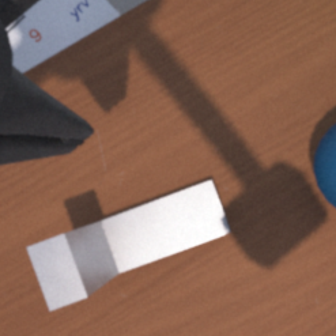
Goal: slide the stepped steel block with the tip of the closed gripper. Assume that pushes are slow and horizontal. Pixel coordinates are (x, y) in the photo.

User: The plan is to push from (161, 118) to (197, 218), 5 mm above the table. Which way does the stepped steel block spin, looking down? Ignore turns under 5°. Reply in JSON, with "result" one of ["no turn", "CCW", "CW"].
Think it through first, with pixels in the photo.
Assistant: In the photo, it goes mostly down.
The center of mass is at (112, 247). Projected to the push's height, it's at (121, 242).
The push's line passes right of the center of mass.
Pushing down, right of the center of mass, turns it clockwise.
Answer: {"result": "CW"}
